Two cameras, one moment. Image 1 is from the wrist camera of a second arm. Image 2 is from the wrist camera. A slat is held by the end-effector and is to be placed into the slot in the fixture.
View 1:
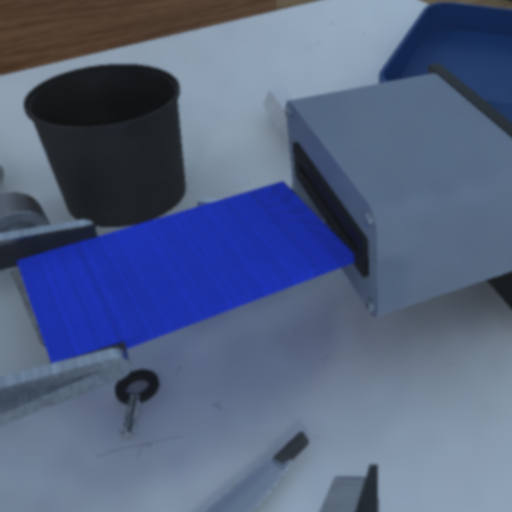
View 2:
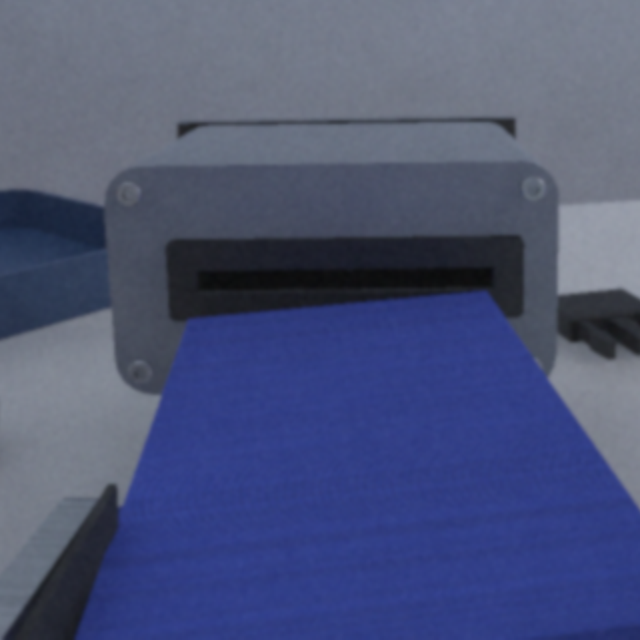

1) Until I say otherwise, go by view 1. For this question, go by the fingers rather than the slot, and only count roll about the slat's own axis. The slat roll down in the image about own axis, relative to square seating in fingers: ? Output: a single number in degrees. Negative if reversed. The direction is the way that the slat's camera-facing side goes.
-4
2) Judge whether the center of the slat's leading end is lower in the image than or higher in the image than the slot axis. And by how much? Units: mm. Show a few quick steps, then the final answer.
Leading end at (316, 218), slot at (325, 205)
Gap along the axis ≈ 3.3 mm
Pushed straight in, it lands at (325, 216)
Its miss has a component of 11.0 px down in the image
Scale that way ≈ 2.67 px/mm
Offset = 11.0 / 2.67 = 4.1 mm
Answer: Lower, 4.1 mm
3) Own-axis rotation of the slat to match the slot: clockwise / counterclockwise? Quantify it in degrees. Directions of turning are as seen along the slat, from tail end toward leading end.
Clockwise, 3°
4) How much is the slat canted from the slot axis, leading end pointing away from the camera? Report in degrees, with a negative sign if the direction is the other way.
5
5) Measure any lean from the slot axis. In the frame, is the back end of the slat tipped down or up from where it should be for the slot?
down
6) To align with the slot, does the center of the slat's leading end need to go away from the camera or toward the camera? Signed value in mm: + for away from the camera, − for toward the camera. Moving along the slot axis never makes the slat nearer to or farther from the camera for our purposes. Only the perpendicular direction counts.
-4.3
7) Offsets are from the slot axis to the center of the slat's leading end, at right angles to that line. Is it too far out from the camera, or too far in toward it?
Too far out from the camera, 4.3 mm.
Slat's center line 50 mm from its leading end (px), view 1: (182, 264)
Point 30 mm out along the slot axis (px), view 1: (244, 225)
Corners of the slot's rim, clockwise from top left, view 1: (298, 162), (356, 245), (356, 255), (299, 170)
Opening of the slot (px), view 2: (345, 280)
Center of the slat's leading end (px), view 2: (340, 313)
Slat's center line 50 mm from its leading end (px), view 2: (358, 433)
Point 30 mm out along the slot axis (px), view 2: (336, 334)
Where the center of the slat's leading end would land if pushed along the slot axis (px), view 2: (341, 308)
